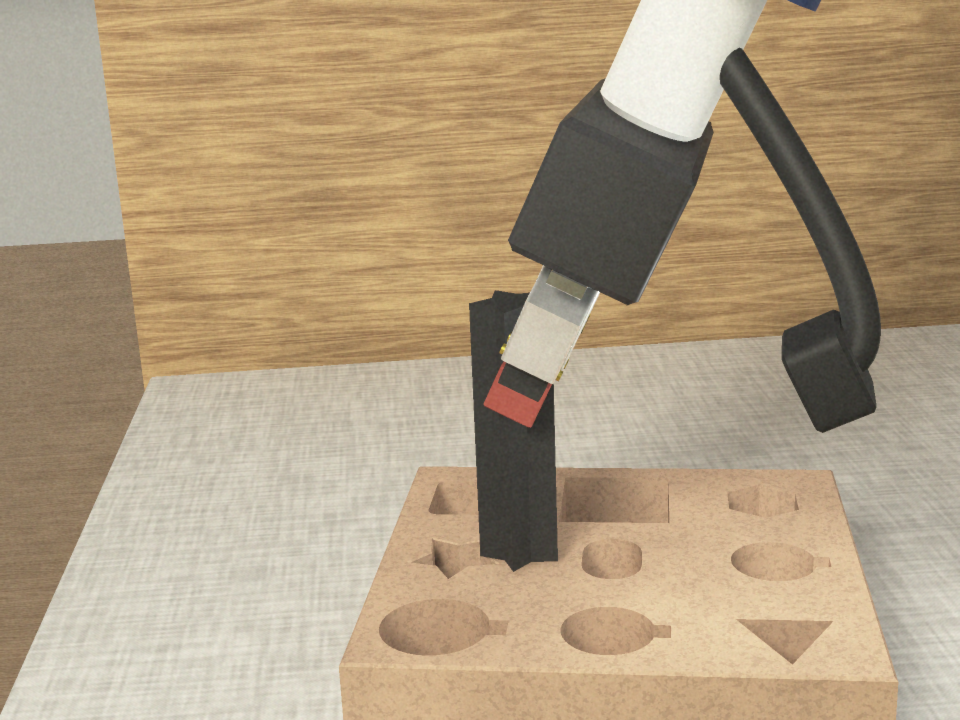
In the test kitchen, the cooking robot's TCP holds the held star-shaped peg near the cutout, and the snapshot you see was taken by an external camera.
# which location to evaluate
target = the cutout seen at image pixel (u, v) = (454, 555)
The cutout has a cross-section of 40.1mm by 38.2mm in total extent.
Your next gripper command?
Turn the held star-shaped peg 6 deg anticlockwise, as seen from its back end. Shift the held star-shaped peg 30.1 mm to the left and 4.3 mm away from the viewer. Then slide it straight in.

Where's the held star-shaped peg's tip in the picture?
(521, 552)

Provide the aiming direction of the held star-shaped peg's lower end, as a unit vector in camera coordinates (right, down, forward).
[0.04, 0.95, 0.32]

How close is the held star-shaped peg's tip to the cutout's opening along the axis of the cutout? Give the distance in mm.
2.1 mm

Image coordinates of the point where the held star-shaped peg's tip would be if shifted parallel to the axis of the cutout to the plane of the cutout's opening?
(521, 557)

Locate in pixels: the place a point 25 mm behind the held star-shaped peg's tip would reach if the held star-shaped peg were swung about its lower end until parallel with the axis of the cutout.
(519, 502)

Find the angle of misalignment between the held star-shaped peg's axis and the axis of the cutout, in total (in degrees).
0
